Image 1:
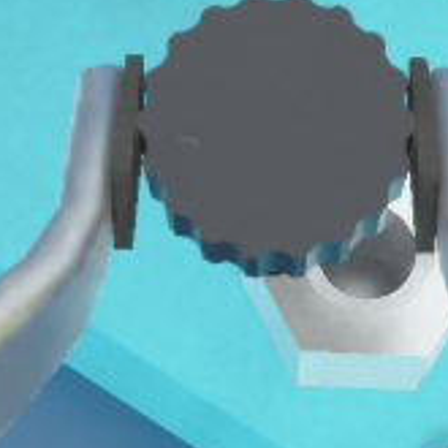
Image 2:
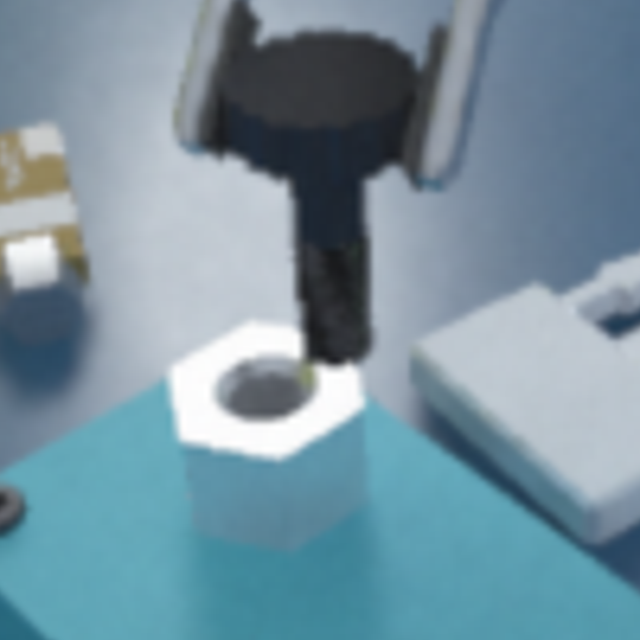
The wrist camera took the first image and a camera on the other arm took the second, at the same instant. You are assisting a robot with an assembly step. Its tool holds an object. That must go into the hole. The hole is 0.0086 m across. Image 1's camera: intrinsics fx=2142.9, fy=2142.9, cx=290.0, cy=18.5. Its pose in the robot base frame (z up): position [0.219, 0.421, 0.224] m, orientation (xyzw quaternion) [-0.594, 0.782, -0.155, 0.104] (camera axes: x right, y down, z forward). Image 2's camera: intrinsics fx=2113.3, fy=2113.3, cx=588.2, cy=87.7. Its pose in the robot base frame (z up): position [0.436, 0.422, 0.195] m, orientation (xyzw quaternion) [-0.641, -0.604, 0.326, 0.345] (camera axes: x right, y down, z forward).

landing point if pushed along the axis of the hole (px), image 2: (340, 394)
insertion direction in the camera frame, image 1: [-0.02, 0.37, 0.93]
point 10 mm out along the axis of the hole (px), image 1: (374, 213)
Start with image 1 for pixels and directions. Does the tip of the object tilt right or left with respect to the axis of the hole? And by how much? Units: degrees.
0 degrees
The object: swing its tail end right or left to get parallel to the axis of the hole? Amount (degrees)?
0 degrees
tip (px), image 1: (274, 232)
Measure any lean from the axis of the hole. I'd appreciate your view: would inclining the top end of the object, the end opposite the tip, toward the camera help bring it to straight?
No
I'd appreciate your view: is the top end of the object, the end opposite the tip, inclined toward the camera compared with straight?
Yes
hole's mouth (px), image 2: (266, 387)
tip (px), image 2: (336, 349)
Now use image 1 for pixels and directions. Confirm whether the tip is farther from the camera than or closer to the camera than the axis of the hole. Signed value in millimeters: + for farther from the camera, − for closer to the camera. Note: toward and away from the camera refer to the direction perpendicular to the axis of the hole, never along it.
-1.6
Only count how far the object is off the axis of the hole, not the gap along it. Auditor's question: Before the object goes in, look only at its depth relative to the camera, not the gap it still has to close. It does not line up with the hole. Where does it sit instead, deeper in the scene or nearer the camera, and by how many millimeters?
Nearer the camera, 1.6 mm
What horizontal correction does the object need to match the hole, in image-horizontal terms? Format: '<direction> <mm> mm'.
right 8.0 mm
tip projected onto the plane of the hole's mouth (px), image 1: (273, 252)
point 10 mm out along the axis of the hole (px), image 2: (258, 314)
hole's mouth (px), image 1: (367, 246)
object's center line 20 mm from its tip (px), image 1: (275, 170)
